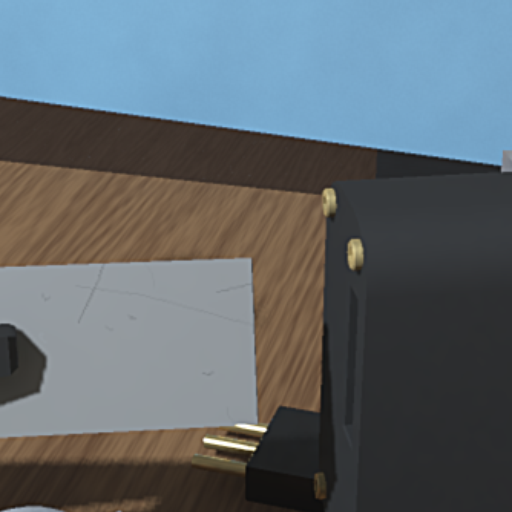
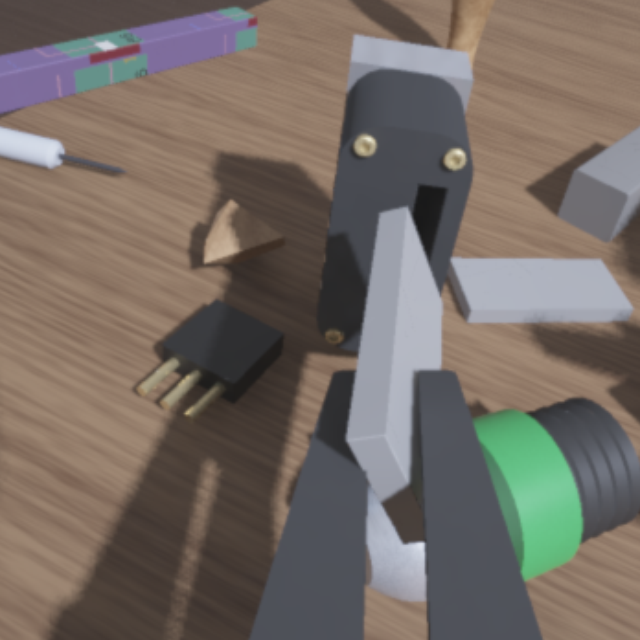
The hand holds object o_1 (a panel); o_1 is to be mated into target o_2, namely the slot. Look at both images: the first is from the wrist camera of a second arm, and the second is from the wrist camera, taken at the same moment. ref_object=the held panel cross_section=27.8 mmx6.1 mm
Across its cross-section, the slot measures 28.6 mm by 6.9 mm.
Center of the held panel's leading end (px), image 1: (254, 340)
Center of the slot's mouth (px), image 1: (349, 366)
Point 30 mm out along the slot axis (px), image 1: (174, 379)
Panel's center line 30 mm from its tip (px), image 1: (75, 348)
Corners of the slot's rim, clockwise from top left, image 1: (348, 282), (357, 301), (351, 447), (342, 425)
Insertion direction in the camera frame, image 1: [0.98, -0.06, 0.17]
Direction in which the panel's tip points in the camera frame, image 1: [0.99, -0.03, 0.11]
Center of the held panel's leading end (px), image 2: (412, 259)
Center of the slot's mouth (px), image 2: (421, 235)
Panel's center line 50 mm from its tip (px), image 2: (398, 436)
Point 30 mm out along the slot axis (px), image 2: (425, 317)
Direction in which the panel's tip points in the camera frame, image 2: [0.08, -0.59, 0.80]
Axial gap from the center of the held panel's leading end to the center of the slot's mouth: 16.1 mm
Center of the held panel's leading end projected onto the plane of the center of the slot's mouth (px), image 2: (411, 218)
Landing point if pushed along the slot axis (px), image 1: (346, 333)
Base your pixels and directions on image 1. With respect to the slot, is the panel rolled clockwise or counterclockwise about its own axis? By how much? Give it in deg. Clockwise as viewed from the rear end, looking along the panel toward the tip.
Counterclockwise, 27.3 deg
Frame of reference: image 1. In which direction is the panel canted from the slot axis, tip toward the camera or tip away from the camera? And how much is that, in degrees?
Toward, 3.1 deg
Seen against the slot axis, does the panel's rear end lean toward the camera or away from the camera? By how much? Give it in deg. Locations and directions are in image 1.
Away, 3.1 deg
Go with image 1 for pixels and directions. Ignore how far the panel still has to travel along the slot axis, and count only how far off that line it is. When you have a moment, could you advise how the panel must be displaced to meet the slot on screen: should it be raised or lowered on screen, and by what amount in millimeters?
Lowered, 5.6 mm
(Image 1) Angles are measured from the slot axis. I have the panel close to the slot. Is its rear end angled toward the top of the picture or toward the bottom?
Top
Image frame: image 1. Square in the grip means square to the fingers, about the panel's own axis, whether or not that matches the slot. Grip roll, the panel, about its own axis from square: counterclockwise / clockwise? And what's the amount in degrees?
Counterclockwise, 17.5 deg
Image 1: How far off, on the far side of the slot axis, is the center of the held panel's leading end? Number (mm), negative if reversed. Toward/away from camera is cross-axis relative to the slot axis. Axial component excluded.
0.6
